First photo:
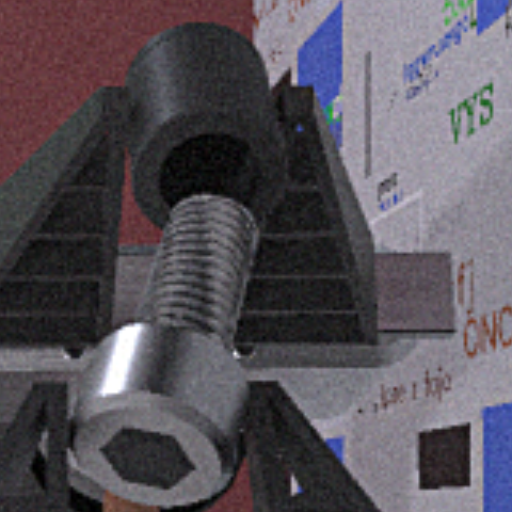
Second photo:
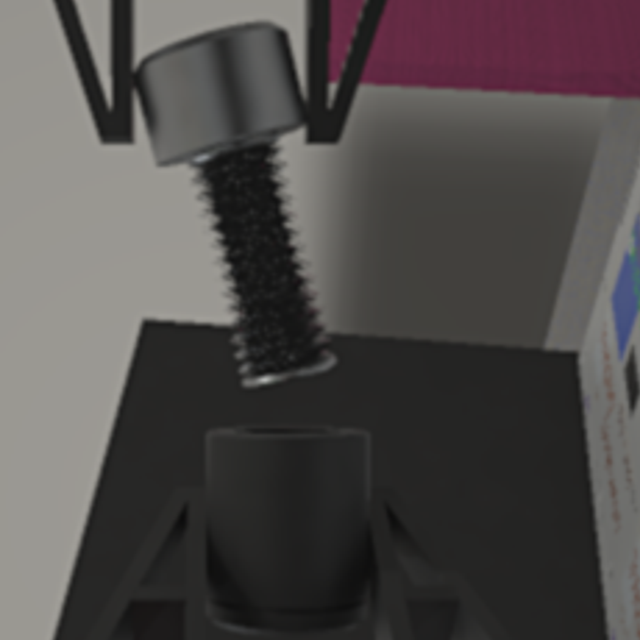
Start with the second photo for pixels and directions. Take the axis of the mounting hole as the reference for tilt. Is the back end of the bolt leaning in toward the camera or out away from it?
toward

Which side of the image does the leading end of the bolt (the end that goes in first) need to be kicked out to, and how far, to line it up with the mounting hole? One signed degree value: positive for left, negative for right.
15°

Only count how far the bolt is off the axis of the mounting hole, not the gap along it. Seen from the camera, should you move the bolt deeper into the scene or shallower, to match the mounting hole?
Deeper

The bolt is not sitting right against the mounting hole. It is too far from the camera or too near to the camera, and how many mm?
Too near to the camera, by 3 mm.
